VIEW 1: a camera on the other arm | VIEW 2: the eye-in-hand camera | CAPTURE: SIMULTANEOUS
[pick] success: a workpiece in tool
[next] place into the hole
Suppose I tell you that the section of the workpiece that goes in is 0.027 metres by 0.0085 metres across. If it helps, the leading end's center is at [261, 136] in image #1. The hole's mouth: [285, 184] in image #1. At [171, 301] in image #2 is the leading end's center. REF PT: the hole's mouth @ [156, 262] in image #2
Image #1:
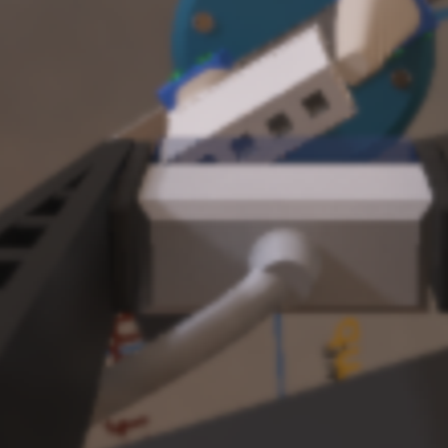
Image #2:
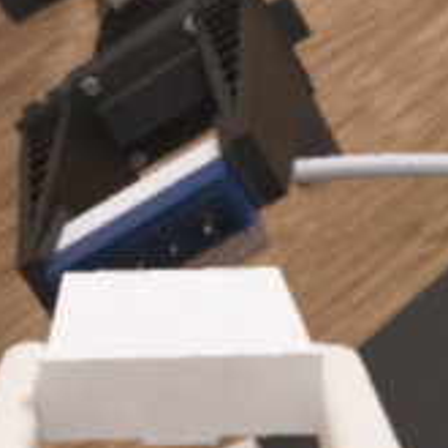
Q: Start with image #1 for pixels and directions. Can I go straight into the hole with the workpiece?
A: Not yet. Swing the workpiece's rear end 3° to the right, pivoting on its leading end. Twist it 31° anticlockwise, as seen from its rear end. Move the workpiece 3.4 mm to the right and 0.6 mm further from the camera. Then guide it straight in.
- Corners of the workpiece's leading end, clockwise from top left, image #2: [64, 272], [277, 267], [276, 329], [67, 335]
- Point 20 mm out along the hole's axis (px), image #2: [152, 317]
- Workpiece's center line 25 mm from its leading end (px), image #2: [180, 390]
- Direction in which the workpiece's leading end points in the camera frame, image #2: [-0.03, -0.26, 0.96]
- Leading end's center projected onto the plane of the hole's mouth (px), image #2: [173, 247]
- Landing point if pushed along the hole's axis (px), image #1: [258, 179]
